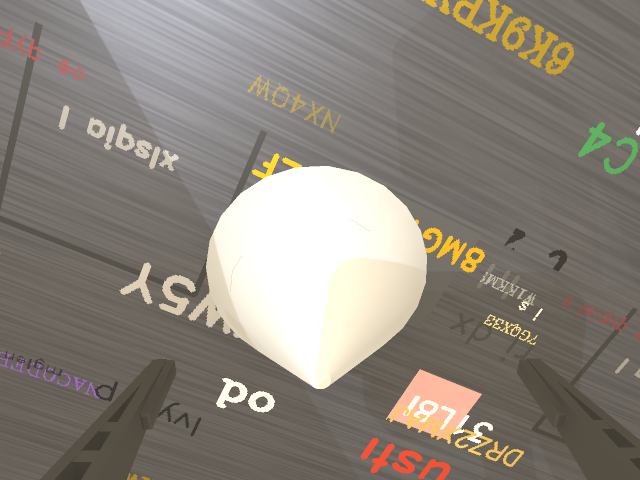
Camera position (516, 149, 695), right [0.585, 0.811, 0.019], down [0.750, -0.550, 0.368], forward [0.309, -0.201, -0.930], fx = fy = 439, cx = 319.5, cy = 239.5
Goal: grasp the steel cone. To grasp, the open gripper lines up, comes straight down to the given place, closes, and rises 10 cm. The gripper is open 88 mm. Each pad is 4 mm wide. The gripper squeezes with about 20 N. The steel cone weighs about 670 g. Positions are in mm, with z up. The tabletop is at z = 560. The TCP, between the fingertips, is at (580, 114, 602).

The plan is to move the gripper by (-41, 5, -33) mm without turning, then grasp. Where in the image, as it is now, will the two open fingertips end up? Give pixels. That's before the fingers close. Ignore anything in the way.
(125, 193) and (423, 196)

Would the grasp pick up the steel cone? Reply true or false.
false

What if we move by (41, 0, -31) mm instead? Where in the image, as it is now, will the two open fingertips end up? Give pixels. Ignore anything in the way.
(281, 386) and (529, 385)

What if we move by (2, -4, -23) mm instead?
(192, 328) and (476, 329)

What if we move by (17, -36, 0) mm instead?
(122, 469) and (430, 467)

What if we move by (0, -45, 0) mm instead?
(54, 445) and (372, 443)

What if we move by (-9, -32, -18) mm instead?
(91, 361) and (382, 360)

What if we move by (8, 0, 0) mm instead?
(196, 386) and (530, 385)

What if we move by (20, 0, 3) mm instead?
(225, 422) and (554, 421)

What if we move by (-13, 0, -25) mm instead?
(170, 283) and (461, 284)
